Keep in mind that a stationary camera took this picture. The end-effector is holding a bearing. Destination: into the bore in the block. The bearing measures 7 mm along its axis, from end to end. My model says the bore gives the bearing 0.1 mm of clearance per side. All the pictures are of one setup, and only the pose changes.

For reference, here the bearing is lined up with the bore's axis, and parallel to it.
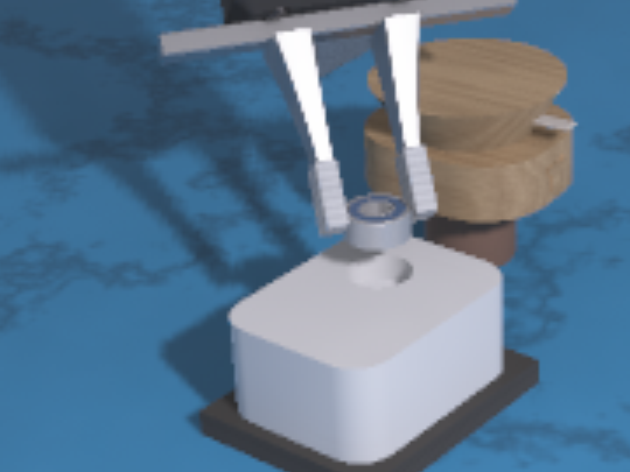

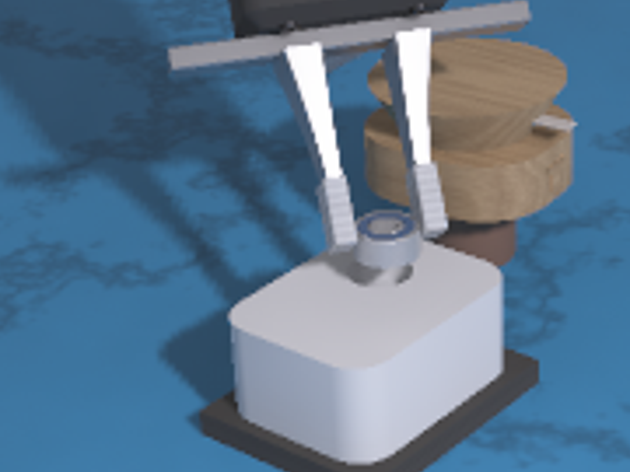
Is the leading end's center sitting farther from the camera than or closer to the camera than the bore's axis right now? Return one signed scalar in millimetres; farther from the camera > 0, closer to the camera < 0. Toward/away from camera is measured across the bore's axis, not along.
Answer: -6.9
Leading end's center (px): (387, 251)
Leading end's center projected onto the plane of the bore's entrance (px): (388, 283)

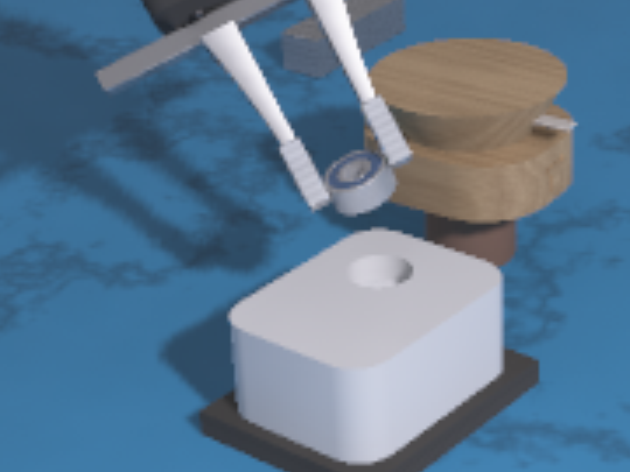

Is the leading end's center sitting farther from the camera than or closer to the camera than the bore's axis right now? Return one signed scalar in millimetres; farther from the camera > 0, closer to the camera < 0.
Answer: +4.9
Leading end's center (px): (365, 192)
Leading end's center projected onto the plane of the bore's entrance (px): (368, 262)

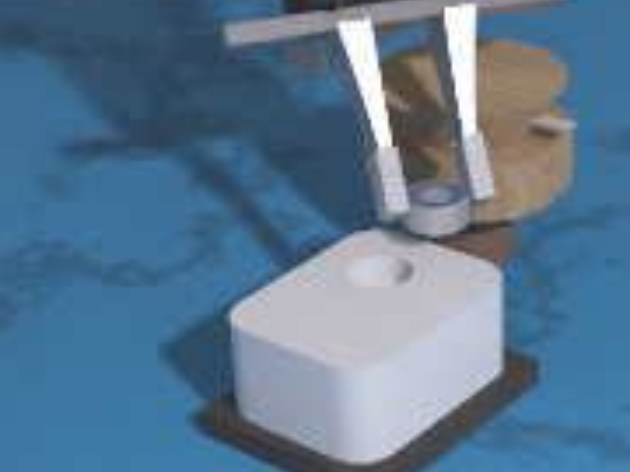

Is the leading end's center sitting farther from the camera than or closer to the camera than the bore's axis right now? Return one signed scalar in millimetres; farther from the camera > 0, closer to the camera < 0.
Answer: +12.7
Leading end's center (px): (436, 220)
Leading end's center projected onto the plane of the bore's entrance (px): (437, 245)

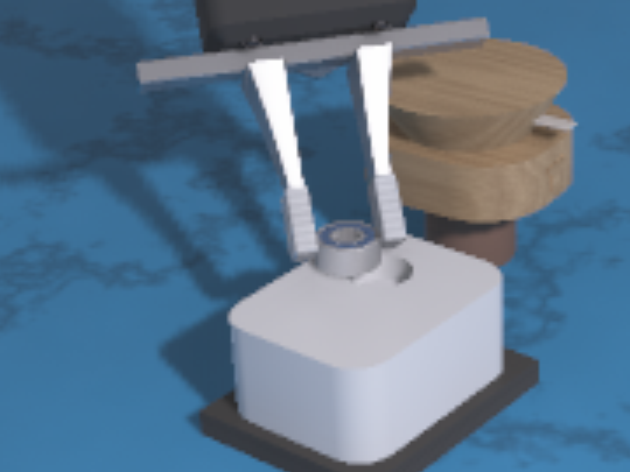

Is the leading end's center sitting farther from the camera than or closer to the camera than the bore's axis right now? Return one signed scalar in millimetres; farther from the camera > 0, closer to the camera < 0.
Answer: +4.7
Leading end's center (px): (347, 260)
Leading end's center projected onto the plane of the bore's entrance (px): (348, 264)

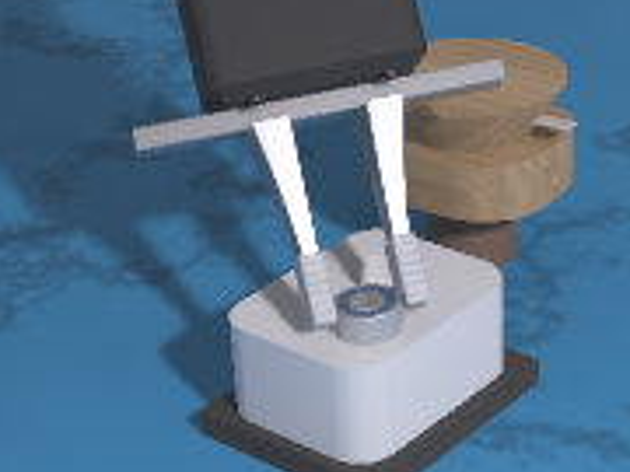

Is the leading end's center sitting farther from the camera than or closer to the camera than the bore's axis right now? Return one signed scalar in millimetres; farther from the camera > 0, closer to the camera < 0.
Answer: -29.2
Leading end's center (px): (369, 326)
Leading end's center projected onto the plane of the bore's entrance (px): (369, 328)

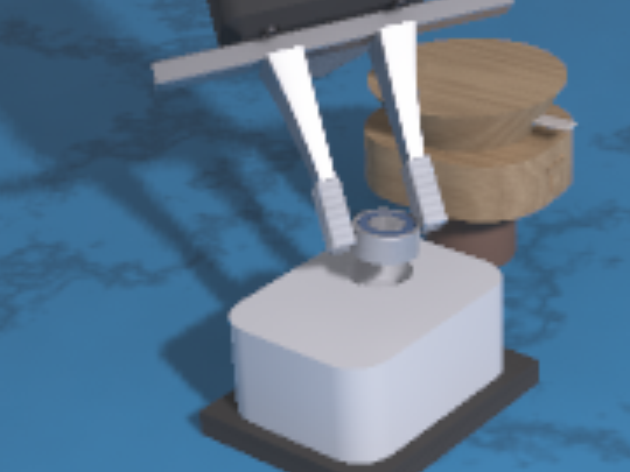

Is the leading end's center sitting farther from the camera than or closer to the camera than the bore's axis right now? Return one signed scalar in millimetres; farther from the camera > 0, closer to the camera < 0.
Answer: -9.1
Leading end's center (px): (385, 249)
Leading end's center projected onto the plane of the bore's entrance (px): (386, 287)

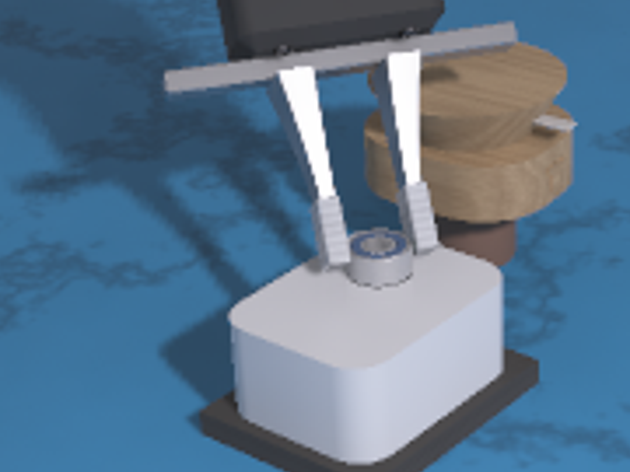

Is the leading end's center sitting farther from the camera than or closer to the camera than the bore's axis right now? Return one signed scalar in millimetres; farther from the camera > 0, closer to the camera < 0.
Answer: 0.0
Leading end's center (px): (379, 269)
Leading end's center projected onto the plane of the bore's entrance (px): (379, 271)
